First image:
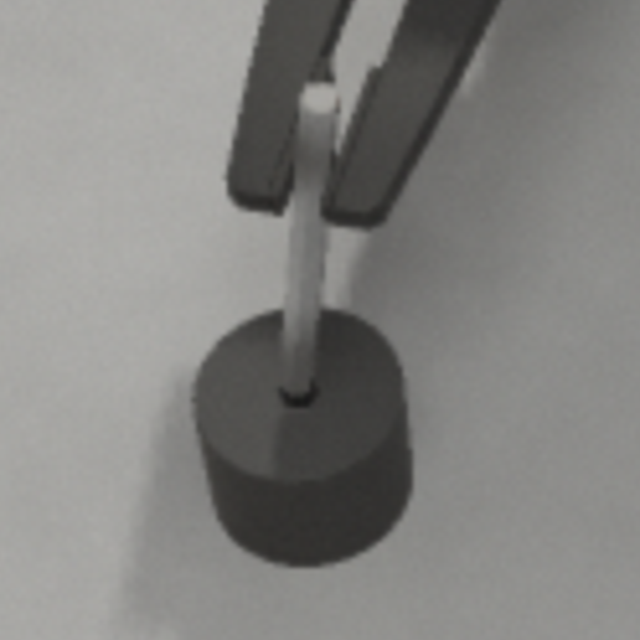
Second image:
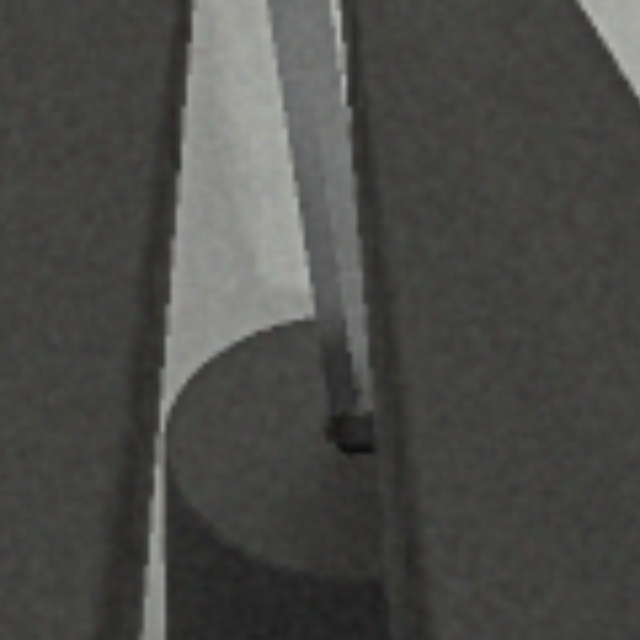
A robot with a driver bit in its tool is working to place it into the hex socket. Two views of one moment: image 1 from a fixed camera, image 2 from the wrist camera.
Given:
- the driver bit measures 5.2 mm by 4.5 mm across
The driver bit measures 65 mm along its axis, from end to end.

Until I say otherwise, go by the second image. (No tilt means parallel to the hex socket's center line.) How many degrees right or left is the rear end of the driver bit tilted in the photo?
8° left.
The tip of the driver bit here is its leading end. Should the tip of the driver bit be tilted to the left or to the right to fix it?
The tip should be tilted to the left.
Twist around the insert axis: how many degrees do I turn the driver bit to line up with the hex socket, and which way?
20°, clockwise
